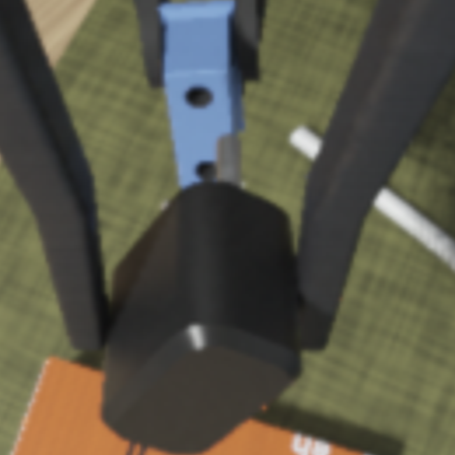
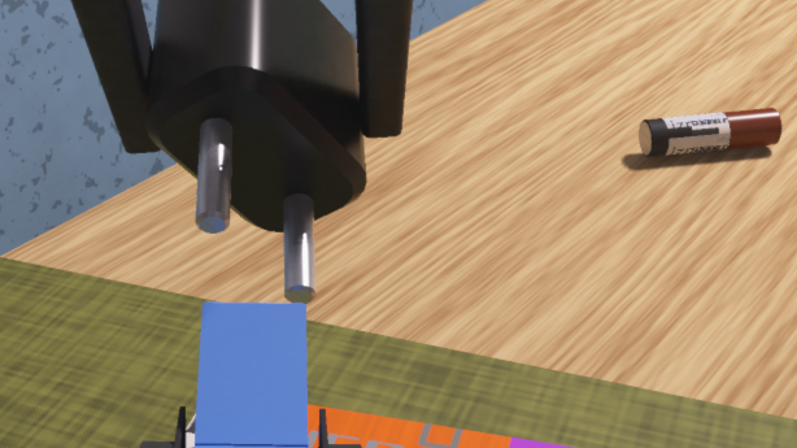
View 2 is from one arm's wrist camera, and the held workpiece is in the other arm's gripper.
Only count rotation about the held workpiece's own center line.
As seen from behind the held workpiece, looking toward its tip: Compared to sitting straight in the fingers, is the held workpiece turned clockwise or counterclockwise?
clockwise
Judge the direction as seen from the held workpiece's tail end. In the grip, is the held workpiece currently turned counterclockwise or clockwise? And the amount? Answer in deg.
clockwise, 31.3 degrees
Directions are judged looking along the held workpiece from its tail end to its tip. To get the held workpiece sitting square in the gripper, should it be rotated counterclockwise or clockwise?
counterclockwise
